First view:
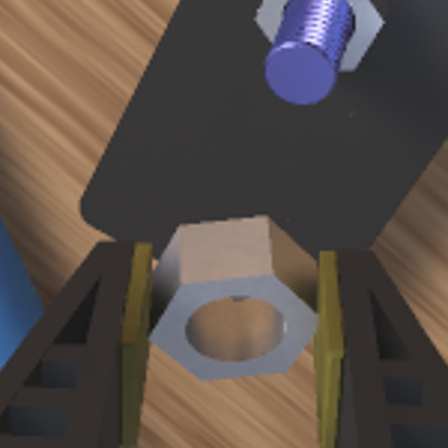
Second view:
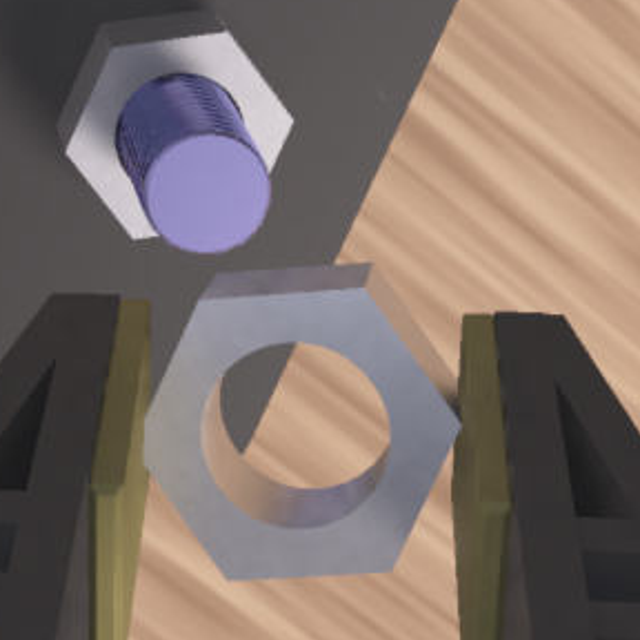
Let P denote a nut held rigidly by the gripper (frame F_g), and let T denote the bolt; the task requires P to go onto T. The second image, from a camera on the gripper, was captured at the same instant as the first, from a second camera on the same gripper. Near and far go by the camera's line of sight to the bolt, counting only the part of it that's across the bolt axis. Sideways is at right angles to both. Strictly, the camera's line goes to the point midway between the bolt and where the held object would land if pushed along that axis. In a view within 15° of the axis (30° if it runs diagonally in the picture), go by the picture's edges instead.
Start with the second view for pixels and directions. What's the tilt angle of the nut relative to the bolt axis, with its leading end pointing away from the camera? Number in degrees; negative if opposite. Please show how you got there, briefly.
Leading end at (308, 400)
10 mm back along its center line: (288, 454)
If it were straight, that would be at (351, 488)
The difference has a component of 53.0 px nearer to the camera
At about 21.1 px/mm, that's 53.0 / 21.1 = 2.5 mm
Its tail end leans asin(2.5 / 10) = 14° that way, so its leading end points further from the camera
=> +14
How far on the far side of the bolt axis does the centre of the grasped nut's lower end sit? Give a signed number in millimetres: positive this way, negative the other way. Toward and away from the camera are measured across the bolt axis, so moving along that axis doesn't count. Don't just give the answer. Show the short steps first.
The second view: leading end at (308, 400), bolt at (207, 193)
The first view: leading end at (231, 268), bolt at (299, 75)
Let g be the gap along the axis, d the offset away from the second view's camera, and s the offset to the right in the second view
s ≈ 0.0 mm
In the second view it looks 10.8 mm out along the axis: 0.33 g + 0.94 d = 10.8
In the first view it looks 17.8 mm out along the axis: 0.54 g - 0.65 d + 0.54 s = 17.8
Solving: g = 32.9 mm, d = -0.1 mm
=> -0.1
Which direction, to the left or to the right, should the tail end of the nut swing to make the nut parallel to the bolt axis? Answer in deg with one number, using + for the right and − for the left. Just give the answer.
+10
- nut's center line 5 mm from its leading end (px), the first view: (234, 313)
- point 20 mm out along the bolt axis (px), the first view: (261, 182)
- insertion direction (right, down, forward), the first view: [0.26, -0.53, 0.81]
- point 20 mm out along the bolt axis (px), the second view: (264, 309)
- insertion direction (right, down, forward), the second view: [-0.13, -0.25, 0.96]
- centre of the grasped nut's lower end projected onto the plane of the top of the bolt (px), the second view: (206, 190)
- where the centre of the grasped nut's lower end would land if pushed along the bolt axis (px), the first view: (299, 76)
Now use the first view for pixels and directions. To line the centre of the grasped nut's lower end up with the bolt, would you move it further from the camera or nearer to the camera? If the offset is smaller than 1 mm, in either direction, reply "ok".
ok
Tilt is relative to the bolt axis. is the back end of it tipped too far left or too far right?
right
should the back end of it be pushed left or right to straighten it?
left
